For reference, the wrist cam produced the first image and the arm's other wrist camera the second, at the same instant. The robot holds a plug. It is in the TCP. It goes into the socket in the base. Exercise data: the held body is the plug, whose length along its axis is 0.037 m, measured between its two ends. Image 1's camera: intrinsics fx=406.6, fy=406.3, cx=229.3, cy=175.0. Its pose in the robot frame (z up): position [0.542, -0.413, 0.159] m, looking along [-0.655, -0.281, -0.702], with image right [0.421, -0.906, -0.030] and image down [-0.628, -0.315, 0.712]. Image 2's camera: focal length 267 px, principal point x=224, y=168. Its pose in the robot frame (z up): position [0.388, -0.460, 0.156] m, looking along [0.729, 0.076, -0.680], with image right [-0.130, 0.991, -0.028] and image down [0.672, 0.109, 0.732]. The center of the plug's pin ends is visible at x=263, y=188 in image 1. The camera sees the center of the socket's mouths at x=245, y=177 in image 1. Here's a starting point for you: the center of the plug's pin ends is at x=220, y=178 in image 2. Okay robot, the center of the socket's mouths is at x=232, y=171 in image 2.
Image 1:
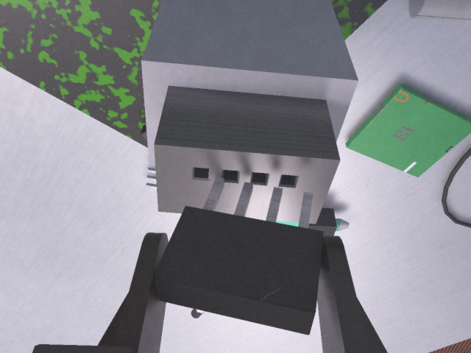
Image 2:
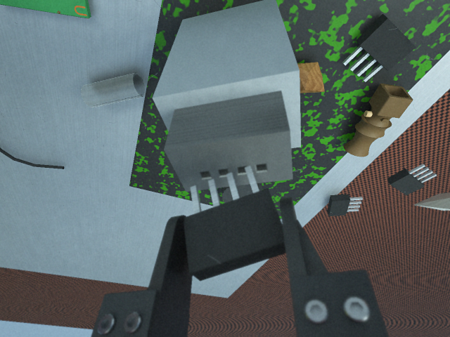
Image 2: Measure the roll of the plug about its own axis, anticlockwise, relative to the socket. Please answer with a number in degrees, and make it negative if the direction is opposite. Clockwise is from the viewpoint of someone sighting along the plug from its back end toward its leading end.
5

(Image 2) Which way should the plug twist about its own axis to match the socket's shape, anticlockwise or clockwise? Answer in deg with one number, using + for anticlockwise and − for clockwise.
-5

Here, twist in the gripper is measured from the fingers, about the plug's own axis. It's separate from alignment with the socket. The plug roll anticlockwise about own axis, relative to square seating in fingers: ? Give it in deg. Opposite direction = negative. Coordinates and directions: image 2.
-1

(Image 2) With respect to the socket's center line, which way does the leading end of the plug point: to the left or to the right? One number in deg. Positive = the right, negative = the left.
-13

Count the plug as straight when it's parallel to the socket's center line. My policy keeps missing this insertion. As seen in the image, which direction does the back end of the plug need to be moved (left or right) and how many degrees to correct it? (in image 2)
Left, 13 degrees

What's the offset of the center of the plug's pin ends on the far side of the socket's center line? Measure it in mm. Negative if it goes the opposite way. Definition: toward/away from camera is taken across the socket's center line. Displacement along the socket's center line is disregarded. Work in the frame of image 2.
0.8

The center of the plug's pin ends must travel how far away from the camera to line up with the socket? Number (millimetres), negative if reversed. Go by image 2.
-0.8

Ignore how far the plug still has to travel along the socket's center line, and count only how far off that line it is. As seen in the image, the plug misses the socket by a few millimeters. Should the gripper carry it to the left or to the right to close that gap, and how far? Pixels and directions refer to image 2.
To the right, 4.9 mm

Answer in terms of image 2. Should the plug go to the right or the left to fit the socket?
It should go to the right.
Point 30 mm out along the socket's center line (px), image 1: x=244, y=274
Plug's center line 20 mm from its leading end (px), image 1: x=247, y=244
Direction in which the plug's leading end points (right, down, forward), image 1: [0.24, -0.64, 0.73]
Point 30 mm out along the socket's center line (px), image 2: x=232, y=236
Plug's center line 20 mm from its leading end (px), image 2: x=230, y=219
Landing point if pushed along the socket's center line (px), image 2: x=221, y=172
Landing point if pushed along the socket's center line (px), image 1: x=262, y=180

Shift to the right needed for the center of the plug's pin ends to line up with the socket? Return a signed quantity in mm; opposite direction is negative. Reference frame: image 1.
-4.9

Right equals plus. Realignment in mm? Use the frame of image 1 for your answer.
-4.9 mm
